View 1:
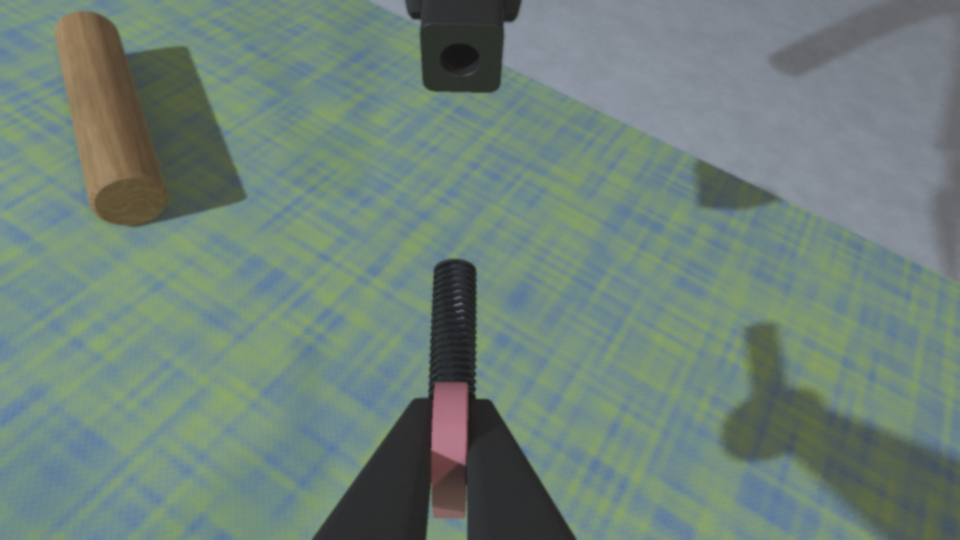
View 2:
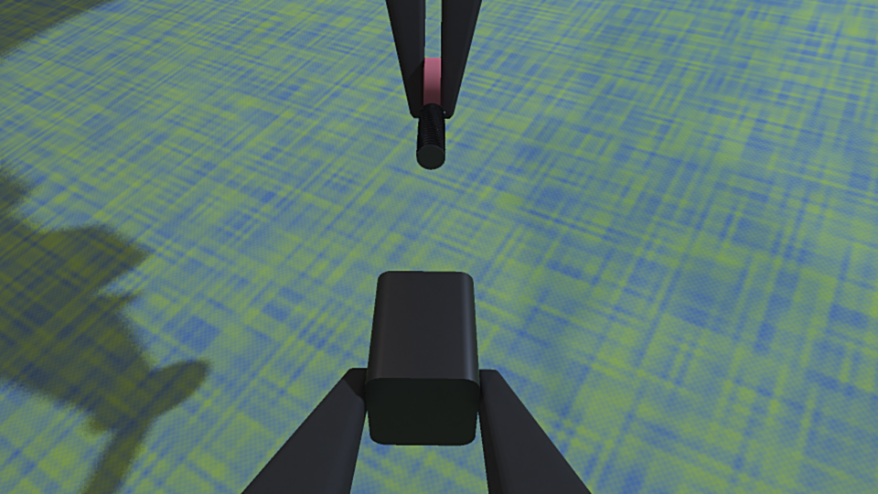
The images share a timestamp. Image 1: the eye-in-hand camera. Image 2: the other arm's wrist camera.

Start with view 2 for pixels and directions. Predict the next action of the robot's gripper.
It's lined up and straight, so slide it straight in.
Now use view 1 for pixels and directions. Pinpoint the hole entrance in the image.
[460, 60]
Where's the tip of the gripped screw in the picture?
[455, 269]
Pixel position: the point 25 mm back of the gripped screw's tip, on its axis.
[452, 373]
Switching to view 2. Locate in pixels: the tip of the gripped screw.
[430, 158]
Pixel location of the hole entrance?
[427, 306]
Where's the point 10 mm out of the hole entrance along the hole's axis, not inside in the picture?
[427, 278]
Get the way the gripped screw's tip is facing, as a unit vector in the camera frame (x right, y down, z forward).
[0.00, 0.65, -0.76]
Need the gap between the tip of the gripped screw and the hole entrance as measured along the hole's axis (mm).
67.9
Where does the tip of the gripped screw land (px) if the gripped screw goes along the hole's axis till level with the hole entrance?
[427, 307]
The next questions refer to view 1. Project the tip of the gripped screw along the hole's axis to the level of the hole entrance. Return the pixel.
[460, 61]
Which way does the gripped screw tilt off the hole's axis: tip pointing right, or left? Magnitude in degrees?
0 degrees
